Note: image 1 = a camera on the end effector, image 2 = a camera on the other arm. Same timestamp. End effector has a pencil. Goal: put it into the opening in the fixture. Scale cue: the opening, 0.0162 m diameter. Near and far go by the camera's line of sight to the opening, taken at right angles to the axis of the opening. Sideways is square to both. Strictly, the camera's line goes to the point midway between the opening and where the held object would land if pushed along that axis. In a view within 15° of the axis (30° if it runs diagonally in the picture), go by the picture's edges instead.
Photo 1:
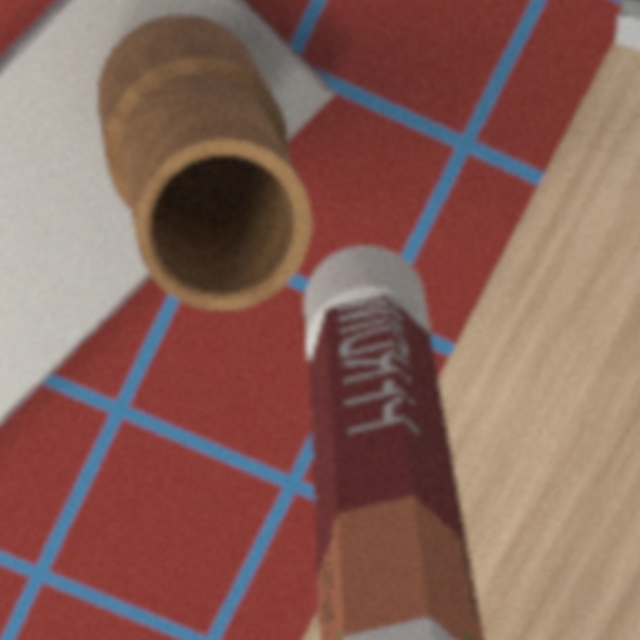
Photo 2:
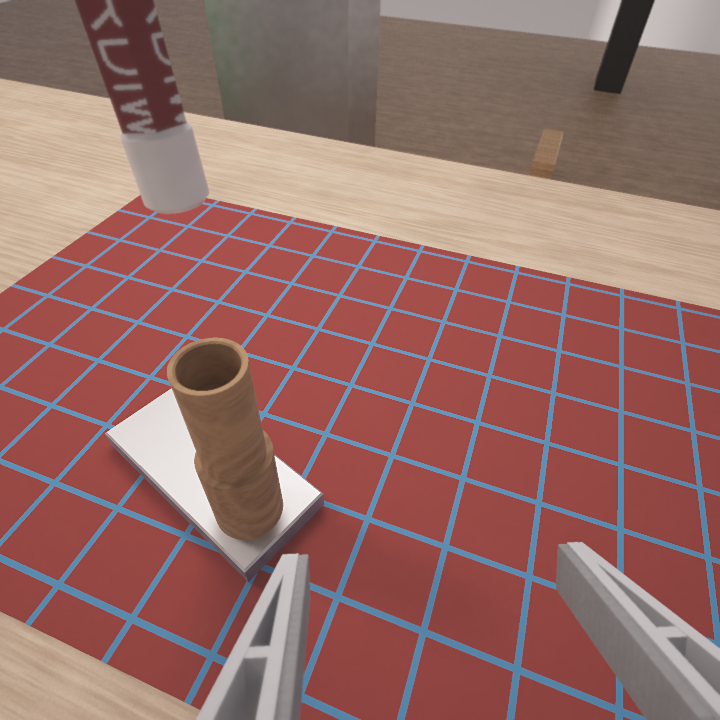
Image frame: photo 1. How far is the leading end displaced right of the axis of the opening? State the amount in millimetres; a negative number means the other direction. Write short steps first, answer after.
Leading end at (364, 297), opening at (223, 226)
Gap along the axis ≈ 48.1 mm
Pushed straight in, it lands at (300, 174)
Its miss has a component of 91.3 px right
Scale that way ≈ 9.0 px/mm
Offset = 91.3 / 9.0 = 10.1 mm
Answer: 10.1
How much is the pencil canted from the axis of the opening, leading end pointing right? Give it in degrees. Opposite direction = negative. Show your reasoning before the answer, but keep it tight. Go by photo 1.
Leading end at (364, 297)
50 mm back along its center line: (391, 555)
If it were straight, that would be at (470, 503)
The difference has a component of 92.7 px left
At about 14.52 px/mm, that's 92.7 / 14.52 = 6.4 mm
Its back end leans asin(6.4 / 50) = 7° that way, so its leading end points right
Answer: 7
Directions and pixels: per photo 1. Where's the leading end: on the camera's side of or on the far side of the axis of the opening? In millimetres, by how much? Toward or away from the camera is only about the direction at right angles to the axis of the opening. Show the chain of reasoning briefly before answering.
Photo 1: leading end at (364, 297), opening at (223, 226)
Photo 2: leading end at (178, 202), opening at (208, 364)
Let g be the gap along the axis, d the offset away from photo 1's camera, and s the offset to the right in photo 1
s ≈ 10.2 mm
In photo 1 it looks 10.2 mm out along the axis: 0.27 g + 0.96 d - 0.07 s = 10.2
In photo 2 it looks 27.4 mm out along the axis: 0.71 g - 0.06 d - 0.7 s = 27.4
Solving: g = 48.5 mm, d = -2.3 mm
Answer: camera's side, 2.3 mm
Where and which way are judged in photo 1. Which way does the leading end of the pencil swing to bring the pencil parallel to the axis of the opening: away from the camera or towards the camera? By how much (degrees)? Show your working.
If it were straight, the pencil would be seen about 19° from end-on
It's seen about 21° from end-on
Its back end leans 21 - 19 = 2° away from the camera, so its leading end points towards the camera
Answer: away, 2°
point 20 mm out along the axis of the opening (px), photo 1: (239, 275)
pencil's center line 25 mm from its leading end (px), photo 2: (122, 23)
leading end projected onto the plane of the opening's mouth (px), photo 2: (228, 390)
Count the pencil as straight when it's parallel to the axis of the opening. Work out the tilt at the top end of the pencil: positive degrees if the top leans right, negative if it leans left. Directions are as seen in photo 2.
-2°
